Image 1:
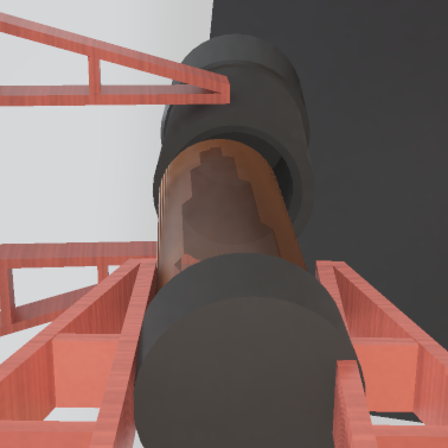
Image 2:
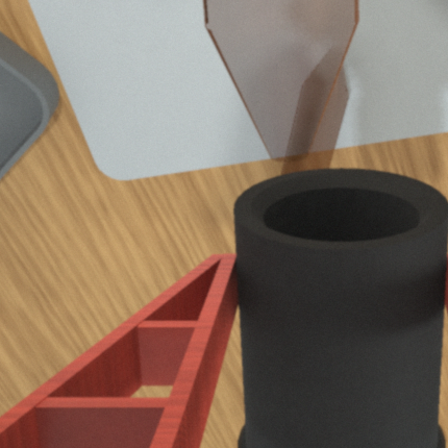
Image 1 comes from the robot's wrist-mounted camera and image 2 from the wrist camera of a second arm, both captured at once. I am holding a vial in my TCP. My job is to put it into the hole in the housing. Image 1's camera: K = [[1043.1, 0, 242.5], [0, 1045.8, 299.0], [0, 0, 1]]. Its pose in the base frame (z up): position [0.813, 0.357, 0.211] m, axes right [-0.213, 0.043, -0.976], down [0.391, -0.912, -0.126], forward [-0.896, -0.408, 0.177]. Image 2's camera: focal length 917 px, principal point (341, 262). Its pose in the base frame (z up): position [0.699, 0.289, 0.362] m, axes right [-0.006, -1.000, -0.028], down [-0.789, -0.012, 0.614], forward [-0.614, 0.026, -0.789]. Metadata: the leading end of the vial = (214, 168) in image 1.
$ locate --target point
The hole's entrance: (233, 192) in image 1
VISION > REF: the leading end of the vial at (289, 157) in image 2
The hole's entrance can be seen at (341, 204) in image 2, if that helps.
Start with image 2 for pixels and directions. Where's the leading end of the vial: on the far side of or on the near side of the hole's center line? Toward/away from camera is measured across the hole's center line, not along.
near side
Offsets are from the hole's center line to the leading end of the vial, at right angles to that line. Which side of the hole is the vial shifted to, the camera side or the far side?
The camera side, 3 mm.
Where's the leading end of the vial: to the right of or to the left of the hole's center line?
left
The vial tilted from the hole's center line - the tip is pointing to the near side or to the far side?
near side
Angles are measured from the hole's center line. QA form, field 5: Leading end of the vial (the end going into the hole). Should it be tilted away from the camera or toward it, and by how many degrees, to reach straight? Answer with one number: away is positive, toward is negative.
3.7°
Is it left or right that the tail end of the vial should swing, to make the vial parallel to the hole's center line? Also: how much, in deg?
1.4° right
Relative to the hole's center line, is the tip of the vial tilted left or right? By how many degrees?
1.4° right
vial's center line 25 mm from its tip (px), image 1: (221, 210)
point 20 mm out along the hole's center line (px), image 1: (233, 228)
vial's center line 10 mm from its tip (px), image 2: (285, 85)
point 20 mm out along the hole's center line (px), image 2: (341, 68)
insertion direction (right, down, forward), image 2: [0.00, 0.90, 0.43]
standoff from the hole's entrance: 9 mm
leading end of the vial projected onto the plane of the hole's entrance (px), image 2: (290, 213)
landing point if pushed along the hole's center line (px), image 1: (215, 155)
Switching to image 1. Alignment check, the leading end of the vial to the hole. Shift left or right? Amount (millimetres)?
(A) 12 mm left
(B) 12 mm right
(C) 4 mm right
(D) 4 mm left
C
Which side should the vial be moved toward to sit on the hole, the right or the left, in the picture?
right
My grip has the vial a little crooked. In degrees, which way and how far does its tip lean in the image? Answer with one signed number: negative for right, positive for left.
3.6°
